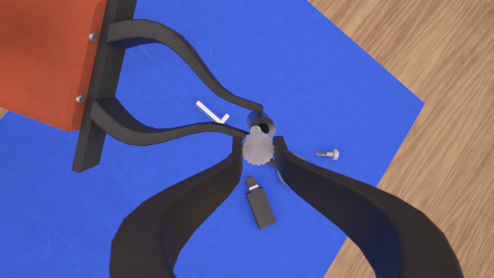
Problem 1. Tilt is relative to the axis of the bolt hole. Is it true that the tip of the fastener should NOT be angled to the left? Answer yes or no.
no

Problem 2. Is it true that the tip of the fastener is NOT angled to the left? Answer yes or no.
yes

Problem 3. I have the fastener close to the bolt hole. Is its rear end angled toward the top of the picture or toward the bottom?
Bottom

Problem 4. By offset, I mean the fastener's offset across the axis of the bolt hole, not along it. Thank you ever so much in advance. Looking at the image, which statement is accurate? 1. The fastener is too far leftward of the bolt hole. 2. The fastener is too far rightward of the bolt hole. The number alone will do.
1
